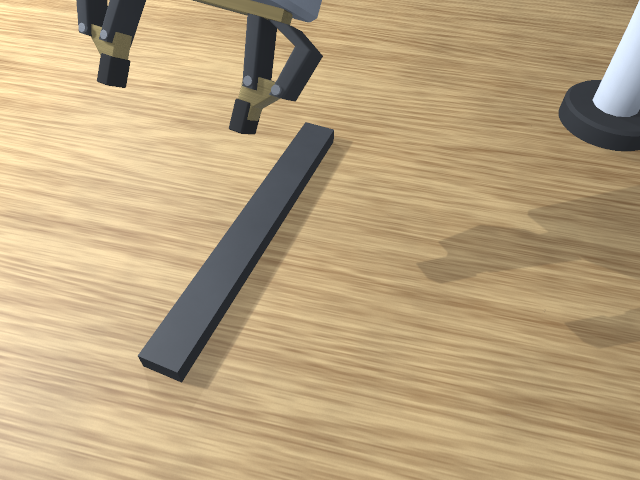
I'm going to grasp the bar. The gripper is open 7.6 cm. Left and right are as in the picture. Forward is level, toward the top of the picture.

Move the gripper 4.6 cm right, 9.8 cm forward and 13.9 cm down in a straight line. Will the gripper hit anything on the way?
Yes
